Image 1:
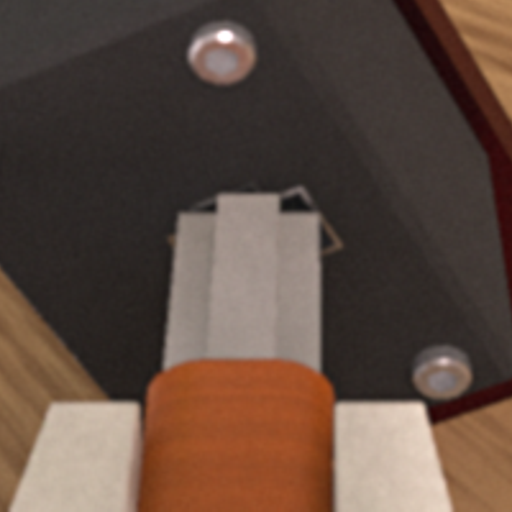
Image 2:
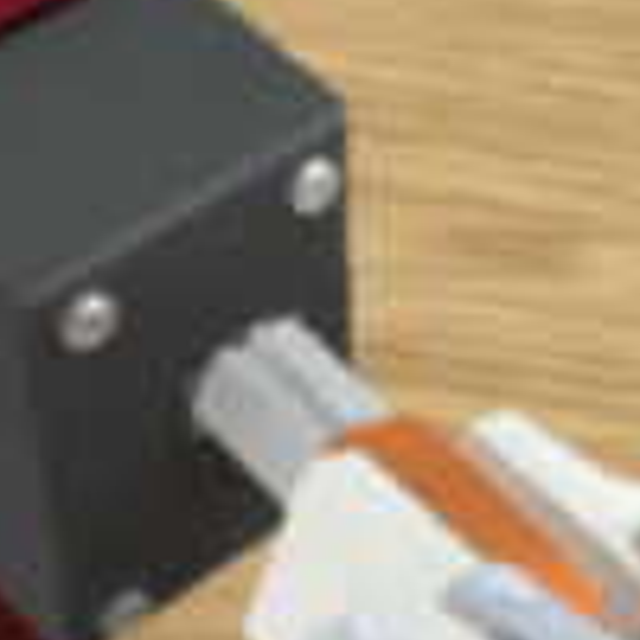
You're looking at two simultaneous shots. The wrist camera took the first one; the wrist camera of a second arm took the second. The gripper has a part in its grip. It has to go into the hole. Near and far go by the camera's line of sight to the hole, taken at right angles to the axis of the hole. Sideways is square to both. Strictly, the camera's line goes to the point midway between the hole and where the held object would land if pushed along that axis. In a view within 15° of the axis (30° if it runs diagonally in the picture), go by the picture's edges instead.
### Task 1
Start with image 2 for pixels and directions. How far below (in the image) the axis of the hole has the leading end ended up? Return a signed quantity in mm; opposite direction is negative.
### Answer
-0.4

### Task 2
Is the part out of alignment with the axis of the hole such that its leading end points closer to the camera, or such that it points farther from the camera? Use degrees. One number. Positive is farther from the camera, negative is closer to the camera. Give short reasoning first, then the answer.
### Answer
If it were straight, the part would be seen about 58° from end-on
It's seen about 60° from end-on
Its back end leans 60 - 58 = 2° farther from the camera, so its leading end points closer to the camera
=> -2

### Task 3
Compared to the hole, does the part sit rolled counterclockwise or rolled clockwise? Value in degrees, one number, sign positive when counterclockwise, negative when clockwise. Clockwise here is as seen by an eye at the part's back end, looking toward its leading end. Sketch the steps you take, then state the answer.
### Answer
Across its leading end, its midline runs from [232, 406] to [267, 331]
Matched to the hole, that would run from [250, 399] to [249, 338]
So it's rolled about 27° clockwise
=> -27

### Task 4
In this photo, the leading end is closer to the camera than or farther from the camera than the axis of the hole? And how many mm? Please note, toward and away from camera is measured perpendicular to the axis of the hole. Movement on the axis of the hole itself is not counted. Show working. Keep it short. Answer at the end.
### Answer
Image 2: leading end at [249, 369], hole at [247, 373]
Image 1: leading end at [250, 238], hole at [255, 241]
Let g be the gap along the axis, d the offset away from image 2's camera, and s the offset downward in image 2
s ≈ -0.4 mm
In image 2 it looks -0.2 mm out along the axis: 0.85 g + 0.53 d = -0.2
In image 1 it looks -0.5 mm across the axis (right is positive): 0.83 d - 0.56 s = -0.5
Solving: g = 0.3 mm, d = -0.9 mm
=> Closer, 0.9 mm
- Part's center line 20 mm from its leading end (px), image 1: [238, 482]
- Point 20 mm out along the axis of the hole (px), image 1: [246, 476]
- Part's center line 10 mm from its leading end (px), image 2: [318, 438]
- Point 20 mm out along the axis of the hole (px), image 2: [392, 505]
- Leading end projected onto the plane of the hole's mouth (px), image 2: [247, 366]
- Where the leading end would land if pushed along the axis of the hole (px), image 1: [250, 234]

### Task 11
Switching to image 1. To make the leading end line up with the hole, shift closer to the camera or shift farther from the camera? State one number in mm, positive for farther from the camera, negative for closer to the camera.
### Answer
0.8
